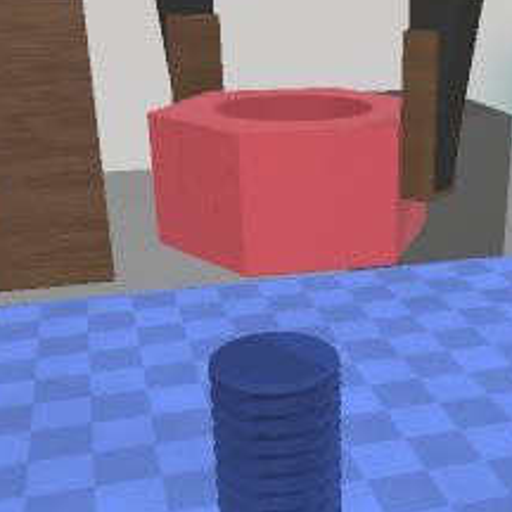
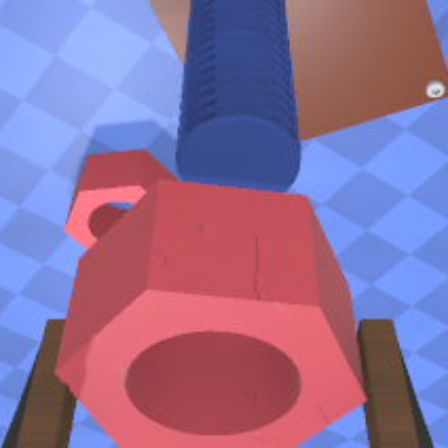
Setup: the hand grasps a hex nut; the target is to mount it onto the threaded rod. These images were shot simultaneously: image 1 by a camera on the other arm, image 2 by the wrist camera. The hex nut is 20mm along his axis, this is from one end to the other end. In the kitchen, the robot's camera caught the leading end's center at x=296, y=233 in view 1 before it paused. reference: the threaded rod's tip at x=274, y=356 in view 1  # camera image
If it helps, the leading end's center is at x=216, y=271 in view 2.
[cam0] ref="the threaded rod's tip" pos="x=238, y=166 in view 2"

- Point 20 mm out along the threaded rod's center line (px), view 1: x=270, y=247
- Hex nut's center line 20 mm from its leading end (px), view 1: x=293, y=109
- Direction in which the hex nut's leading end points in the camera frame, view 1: [0.00, 0.92, 0.40]
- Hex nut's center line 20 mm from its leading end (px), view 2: x=213, y=384
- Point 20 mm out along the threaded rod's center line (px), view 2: x=239, y=249
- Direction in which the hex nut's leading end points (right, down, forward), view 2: [0.00, -0.55, 0.83]
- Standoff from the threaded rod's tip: 22.6 mm
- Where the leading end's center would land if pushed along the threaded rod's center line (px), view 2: x=218, y=176
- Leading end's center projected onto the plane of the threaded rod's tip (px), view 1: x=299, y=357
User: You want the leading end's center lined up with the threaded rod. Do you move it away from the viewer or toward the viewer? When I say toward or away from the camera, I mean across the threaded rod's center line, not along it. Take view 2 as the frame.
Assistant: Toward
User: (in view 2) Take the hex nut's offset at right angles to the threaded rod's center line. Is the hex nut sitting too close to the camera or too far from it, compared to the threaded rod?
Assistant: Too far
